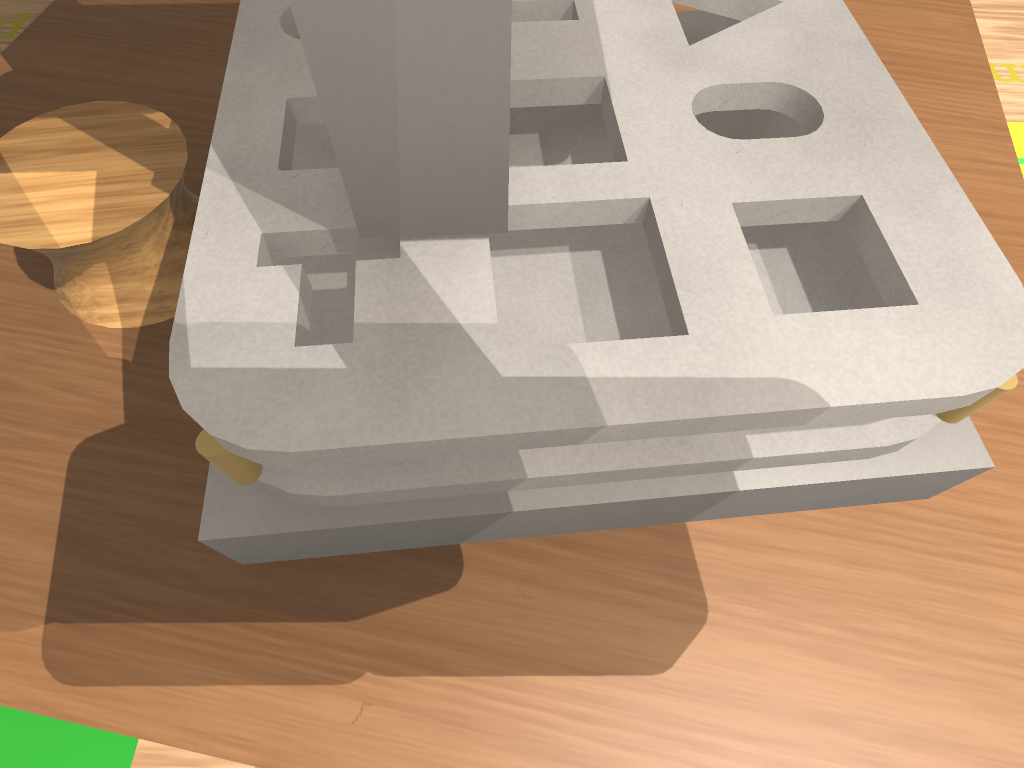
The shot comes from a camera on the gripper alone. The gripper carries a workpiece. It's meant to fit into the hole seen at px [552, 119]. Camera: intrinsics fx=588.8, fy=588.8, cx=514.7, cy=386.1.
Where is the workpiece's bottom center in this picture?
[434, 182]

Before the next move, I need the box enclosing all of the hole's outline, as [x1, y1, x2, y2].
[483, 76, 628, 168]

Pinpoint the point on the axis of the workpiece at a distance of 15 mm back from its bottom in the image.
[424, 102]

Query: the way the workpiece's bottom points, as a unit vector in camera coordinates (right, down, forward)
[-0.02, 0.47, 0.88]

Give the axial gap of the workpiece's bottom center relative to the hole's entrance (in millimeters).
2 mm

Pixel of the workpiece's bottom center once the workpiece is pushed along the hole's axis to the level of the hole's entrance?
[435, 192]

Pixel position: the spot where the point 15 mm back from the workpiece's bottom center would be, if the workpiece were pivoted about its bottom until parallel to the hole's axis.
[424, 102]

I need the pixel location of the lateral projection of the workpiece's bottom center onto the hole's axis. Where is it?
[553, 109]

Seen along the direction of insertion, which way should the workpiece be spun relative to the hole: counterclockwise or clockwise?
It should be spun counterclockwise.

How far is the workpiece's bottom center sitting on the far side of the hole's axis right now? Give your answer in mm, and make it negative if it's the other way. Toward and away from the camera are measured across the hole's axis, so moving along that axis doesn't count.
-19

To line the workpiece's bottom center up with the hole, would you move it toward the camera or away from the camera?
away

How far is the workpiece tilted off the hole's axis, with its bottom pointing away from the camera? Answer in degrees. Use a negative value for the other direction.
0

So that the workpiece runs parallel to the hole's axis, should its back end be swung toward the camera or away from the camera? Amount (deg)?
0°
